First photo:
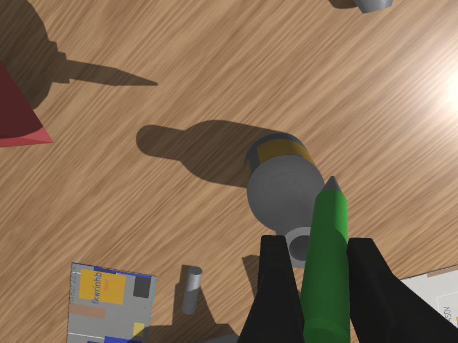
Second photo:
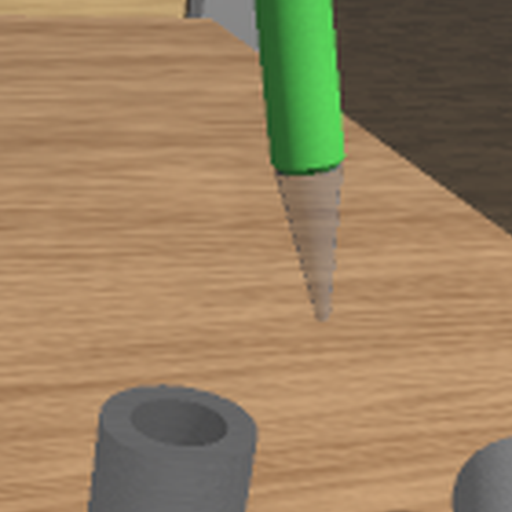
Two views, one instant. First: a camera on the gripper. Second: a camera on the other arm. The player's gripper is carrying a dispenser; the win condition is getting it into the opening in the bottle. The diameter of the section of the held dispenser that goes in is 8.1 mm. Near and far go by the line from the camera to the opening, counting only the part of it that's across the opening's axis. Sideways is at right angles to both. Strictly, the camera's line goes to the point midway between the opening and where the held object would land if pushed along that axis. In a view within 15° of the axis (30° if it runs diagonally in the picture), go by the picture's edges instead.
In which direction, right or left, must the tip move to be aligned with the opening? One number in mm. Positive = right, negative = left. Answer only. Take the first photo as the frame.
-18.5
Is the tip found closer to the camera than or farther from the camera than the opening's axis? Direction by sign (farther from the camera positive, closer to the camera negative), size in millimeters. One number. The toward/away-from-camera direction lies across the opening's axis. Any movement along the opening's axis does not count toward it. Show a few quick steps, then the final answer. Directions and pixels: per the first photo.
The first photo: tip at (332, 178), opening at (303, 248)
The second photo: tip at (322, 319), opening at (179, 422)
Let g be the gap along the axis, d the offset away from the first photo's camera, and s the offset to the right in the first photo
s ≈ 18.5 mm
In the first photo it looks -18.9 mm out along the axis: 0.55 g + 0.83 d - 0.09 s = -18.9
In the second photo it looks 14.8 mm out along the axis: 0.88 g - 0.46 d + 0.06 s = 14.8
Solving: g = 3.5 mm, d = -23.1 mm
Answer: -23.1
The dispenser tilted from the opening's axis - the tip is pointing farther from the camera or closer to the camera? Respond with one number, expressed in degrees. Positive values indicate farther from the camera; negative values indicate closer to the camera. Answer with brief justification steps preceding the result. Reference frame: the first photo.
Tip at (332, 178)
50 mm back along its center line: (327, 261)
If it were straight, that would be at (390, 268)
The difference has a component of 23.2 px closer to the camera
At about 3.94 px/mm, that's 23.2 / 3.94 = 5.9 mm
Its rear end leans asin(5.9 / 50) = 7° that way, so its tip points farther from the camera
Answer: 7
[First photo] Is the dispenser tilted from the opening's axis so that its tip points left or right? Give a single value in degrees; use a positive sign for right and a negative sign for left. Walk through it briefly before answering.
Tip at (332, 178)
50 mm back along its center line: (327, 261)
If it were straight, that would be at (390, 268)
The difference has a component of 55.6 px left
At about 4.85 px/mm, that's 55.6 / 4.85 = 11.5 mm
Its rear end leans asin(11.5 / 50) = 13° that way, so its tip points right
Answer: 13
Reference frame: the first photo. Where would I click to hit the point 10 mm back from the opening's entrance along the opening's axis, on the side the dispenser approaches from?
(309, 264)
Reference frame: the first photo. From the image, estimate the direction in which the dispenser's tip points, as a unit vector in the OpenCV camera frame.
[0.26, -0.34, 0.90]
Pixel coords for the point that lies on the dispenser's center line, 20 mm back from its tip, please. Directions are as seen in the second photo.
(307, 160)
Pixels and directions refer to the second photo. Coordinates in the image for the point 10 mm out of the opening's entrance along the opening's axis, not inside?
(190, 340)
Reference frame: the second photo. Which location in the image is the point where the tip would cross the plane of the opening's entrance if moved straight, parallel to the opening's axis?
(318, 344)
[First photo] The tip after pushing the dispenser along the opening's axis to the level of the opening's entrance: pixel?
(330, 174)
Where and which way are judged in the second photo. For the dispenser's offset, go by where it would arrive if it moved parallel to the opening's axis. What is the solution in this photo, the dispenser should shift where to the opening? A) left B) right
A
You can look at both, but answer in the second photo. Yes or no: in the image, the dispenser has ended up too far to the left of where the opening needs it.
No
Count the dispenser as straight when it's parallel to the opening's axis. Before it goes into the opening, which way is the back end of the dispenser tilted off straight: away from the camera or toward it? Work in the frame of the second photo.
The back end is tilted 5° away from the camera.
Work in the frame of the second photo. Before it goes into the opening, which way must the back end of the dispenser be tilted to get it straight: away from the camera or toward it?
The back end must be tilted 5° toward the camera.
